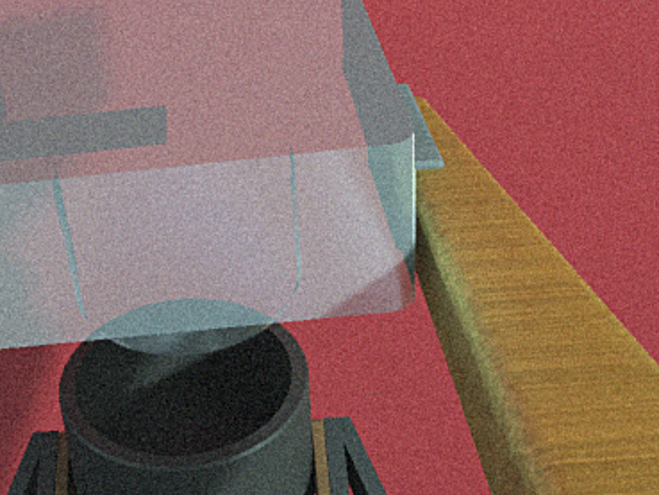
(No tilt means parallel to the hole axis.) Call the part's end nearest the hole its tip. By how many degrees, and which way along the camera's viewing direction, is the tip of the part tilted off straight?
2° away from the camera
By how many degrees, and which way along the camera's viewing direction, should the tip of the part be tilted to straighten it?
2° toward the camera
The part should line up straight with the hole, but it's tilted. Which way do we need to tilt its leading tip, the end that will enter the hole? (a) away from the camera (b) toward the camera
b
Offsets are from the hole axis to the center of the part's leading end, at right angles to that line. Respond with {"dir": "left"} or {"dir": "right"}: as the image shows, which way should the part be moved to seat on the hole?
{"dir": "left"}
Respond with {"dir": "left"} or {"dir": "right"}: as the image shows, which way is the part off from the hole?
{"dir": "right"}
